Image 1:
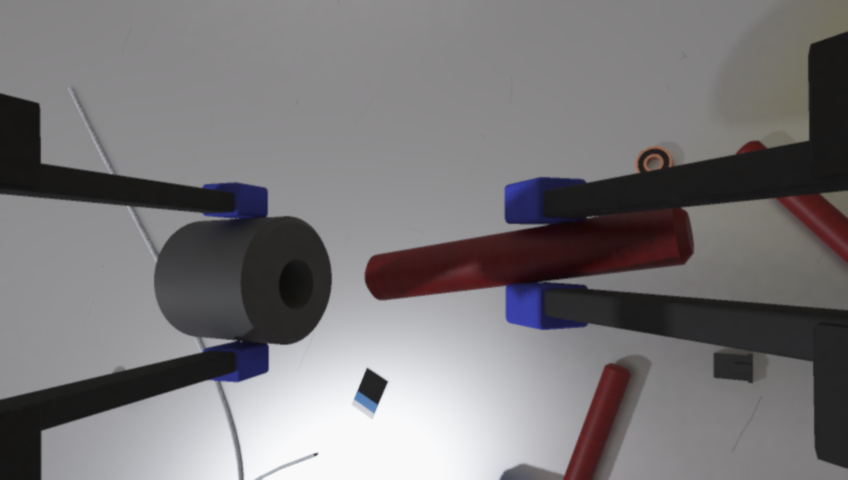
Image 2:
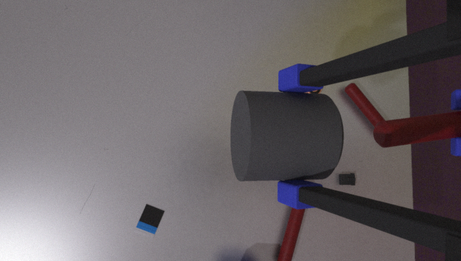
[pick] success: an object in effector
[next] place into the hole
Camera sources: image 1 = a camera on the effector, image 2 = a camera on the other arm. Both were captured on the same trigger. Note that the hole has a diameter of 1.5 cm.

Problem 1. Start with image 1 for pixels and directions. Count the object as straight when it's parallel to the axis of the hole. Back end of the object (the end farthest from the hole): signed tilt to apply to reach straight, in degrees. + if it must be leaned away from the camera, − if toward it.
2°

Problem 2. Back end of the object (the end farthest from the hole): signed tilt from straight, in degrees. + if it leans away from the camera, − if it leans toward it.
-2°

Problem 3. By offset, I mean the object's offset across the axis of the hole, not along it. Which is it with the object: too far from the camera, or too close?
Too close to the camera, 1.0 mm.

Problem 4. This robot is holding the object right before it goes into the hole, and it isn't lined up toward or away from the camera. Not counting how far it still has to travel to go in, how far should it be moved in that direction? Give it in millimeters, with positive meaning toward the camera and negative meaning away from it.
-1.0 mm

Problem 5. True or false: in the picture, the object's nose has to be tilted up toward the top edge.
True

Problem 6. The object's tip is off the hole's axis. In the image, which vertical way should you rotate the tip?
Up
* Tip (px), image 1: (374, 278)
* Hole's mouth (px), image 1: (296, 284)
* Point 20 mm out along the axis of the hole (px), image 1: (350, 285)
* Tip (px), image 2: (379, 134)
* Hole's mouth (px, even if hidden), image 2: (322, 139)
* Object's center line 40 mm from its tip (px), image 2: (452, 125)
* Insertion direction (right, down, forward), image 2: [-0.98, -0.01, -0.20]
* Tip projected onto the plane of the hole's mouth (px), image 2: (323, 134)
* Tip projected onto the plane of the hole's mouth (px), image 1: (294, 277)
